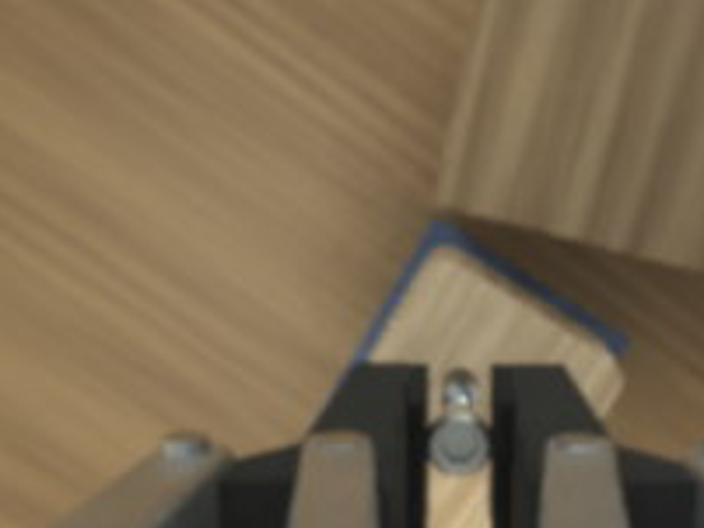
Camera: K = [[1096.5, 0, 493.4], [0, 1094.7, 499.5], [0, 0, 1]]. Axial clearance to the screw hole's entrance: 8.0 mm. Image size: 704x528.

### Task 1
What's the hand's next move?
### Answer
It's lined up and straight, so push it straight in.
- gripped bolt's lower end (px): (459,395)
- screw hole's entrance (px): (459,385)
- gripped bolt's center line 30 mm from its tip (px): (459,444)
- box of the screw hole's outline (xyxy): [442, 367, 477, 402]
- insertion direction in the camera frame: [-0.03, -0.33, 0.95]
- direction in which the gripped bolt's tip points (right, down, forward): [-0.03, -0.33, 0.95]
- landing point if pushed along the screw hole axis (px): (459,384)
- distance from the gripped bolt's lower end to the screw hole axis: 0.000 m
